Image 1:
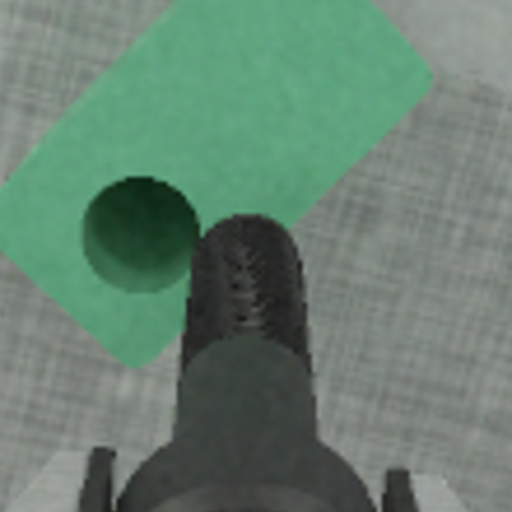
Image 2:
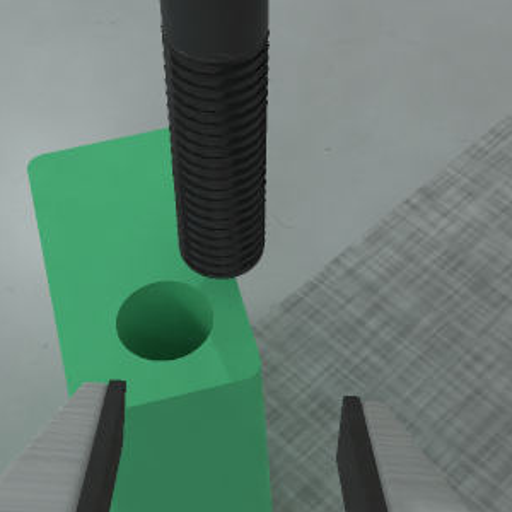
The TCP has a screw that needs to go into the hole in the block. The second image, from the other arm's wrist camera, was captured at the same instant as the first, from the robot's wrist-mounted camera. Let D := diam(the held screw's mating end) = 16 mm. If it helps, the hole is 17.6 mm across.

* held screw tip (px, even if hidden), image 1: x=246, y=264
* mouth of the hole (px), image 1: x=140, y=235
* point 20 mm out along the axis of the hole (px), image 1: x=129, y=268
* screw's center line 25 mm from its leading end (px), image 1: x=246, y=320
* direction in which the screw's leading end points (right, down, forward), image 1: [-0.02, -0.30, 0.95]
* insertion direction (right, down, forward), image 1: [-0.01, -0.25, 0.97]
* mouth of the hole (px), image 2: x=164, y=320
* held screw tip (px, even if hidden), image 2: x=221, y=246
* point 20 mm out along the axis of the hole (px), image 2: x=152, y=250
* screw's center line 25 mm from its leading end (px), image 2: x=219, y=153
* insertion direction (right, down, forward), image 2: [0.04, 0.62, 0.78]
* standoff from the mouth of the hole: 5.8 mm
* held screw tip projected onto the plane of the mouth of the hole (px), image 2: x=223, y=265
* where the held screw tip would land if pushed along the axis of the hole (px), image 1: x=247, y=255
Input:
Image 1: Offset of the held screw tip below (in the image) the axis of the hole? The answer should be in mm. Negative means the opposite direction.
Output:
2.9
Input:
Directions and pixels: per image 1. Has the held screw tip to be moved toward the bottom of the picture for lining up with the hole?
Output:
no
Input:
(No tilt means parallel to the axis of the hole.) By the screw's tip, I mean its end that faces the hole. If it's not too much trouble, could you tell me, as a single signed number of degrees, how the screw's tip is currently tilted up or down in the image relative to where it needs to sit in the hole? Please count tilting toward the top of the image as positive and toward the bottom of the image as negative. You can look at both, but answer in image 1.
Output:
+3°
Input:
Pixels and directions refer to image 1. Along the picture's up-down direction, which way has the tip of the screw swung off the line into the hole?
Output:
Upward
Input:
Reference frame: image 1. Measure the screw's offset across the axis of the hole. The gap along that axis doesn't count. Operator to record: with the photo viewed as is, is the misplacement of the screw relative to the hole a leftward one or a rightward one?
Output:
Rightward
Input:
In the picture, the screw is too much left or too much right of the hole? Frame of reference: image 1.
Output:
Too much right
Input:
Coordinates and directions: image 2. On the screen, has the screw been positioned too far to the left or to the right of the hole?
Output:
It has been positioned too far to the right.
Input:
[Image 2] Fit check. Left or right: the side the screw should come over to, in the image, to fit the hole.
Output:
Left
